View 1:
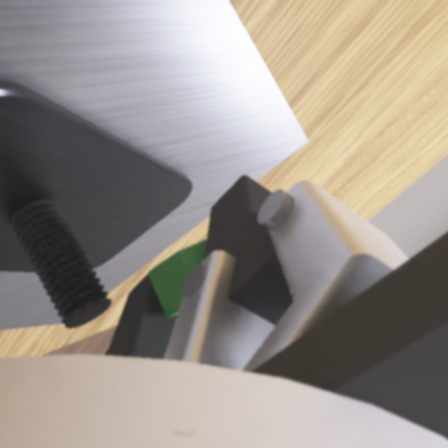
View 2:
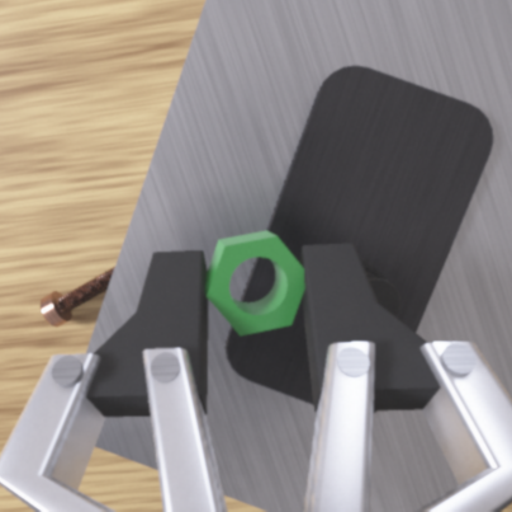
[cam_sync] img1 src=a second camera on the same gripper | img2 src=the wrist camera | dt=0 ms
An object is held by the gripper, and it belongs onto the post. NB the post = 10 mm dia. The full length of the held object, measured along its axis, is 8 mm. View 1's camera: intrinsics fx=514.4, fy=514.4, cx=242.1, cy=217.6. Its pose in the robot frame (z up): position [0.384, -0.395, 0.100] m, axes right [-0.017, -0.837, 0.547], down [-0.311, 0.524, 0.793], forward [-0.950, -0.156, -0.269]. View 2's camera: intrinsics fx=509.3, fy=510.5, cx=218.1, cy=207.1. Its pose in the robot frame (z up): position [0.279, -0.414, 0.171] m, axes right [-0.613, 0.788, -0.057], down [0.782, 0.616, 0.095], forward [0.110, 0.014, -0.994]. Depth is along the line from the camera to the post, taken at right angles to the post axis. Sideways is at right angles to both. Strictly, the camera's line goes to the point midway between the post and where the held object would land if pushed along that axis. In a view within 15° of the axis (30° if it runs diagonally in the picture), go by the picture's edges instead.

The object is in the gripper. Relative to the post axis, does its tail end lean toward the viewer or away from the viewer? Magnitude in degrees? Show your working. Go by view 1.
If it were straight, the object would be seen about 75° from end-on
It's seen about 82° from end-on
Its tail end leans 82 - 75 = 7° away from the viewer, so its leading end points toward the viewer
Final answer: away, 7°

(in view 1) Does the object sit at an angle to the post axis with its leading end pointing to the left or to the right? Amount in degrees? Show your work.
Leading end at (196, 250)
10 mm back along its center line: (220, 302)
If it were straight, that would be at (226, 298)
The difference has a component of 6.9 px to the left
At about 5.85 px/mm, that's 6.9 / 5.85 = 1.2 mm
Its tail end leans asin(1.2 / 10) = 7° that way, so its leading end points to the right
Final answer: right, 7°

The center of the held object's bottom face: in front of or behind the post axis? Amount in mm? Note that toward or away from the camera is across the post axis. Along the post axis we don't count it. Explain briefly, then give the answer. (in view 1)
View 1: leading end at (196, 250), post at (89, 315)
View 2: leading end at (249, 276), post at (376, 302)
Let g be the gap along the axis, d the offset away from view 1's camera, and s the offset to the right in view 1
s ≈ 22.1 mm
In view 1 it looks -0.8 mm out along the axis: 0.96 g + 0.26 d - 0.03 s = -0.8
In view 2 it looks -14.5 mm across the axis (right is positive): 1.0 d - 0.1 s = -14.5
Solving: g = 3.2 mm, d = -12.3 mm
Final answer: in front, 12.3 mm

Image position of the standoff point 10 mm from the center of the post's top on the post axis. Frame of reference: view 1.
(114, 361)

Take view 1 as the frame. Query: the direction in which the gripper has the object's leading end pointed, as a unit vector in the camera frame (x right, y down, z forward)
[-0.43, -0.89, 0.16]

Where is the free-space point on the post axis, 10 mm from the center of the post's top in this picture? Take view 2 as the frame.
(390, 318)

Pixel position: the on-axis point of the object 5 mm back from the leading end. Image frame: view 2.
(254, 281)

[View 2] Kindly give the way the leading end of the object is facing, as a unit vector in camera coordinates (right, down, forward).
[-0.13, -0.07, 0.99]

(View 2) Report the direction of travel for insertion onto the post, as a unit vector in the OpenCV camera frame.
[0.06, -0.10, 0.99]

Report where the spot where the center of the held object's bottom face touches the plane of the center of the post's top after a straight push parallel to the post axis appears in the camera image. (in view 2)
(249, 272)

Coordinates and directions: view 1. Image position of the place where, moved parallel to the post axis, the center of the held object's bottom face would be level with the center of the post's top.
(186, 235)
